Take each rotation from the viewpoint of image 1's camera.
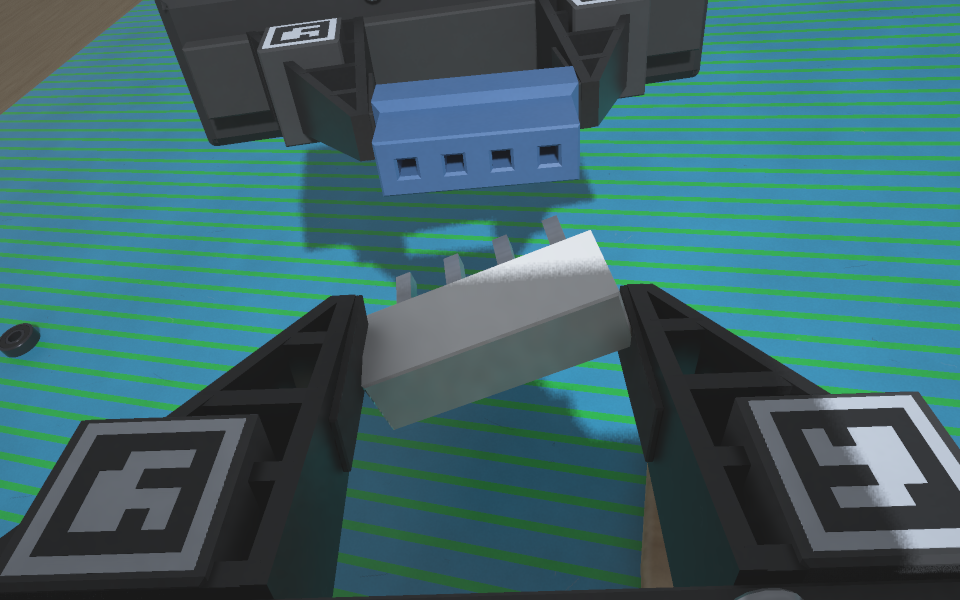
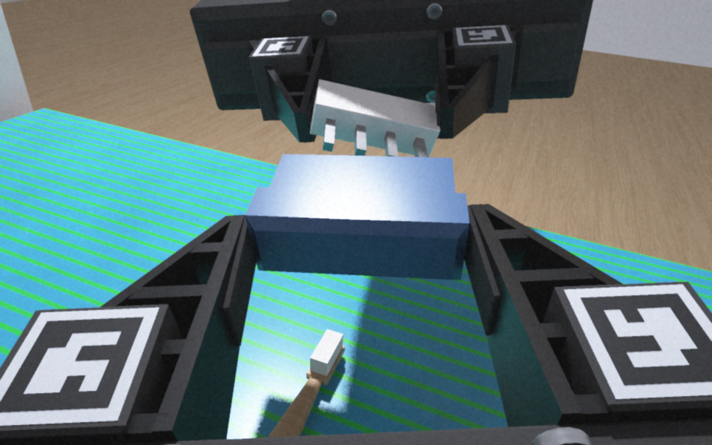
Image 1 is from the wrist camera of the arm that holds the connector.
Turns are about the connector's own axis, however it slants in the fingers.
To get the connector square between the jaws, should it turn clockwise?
Yes
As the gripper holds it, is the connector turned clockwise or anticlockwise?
Anticlockwise
